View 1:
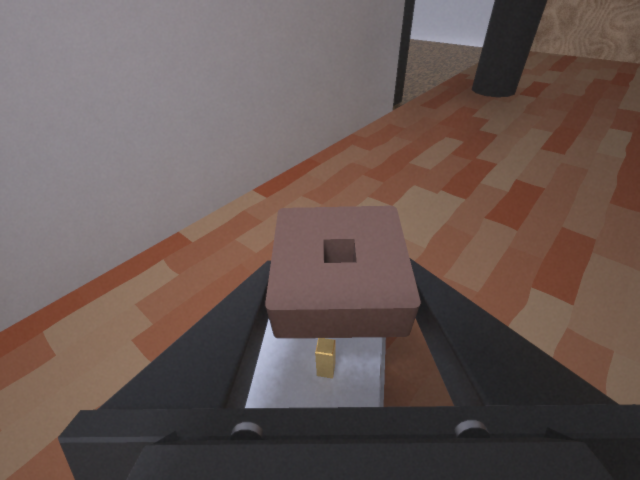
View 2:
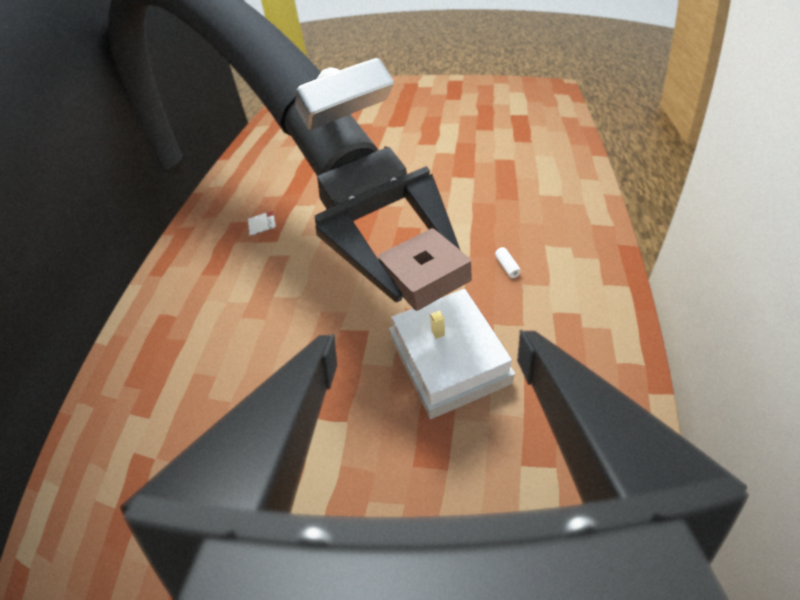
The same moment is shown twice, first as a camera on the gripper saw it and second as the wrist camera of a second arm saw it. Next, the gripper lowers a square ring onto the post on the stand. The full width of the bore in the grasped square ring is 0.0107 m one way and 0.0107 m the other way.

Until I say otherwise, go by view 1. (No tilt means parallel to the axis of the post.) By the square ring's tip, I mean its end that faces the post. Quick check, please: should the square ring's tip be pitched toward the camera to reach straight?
Yes
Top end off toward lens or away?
toward
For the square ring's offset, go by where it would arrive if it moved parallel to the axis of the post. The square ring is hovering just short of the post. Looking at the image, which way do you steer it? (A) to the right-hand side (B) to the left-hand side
B
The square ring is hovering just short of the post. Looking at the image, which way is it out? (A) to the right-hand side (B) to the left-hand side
A
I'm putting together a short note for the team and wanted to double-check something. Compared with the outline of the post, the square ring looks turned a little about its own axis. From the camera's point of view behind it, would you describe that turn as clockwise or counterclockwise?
Counterclockwise
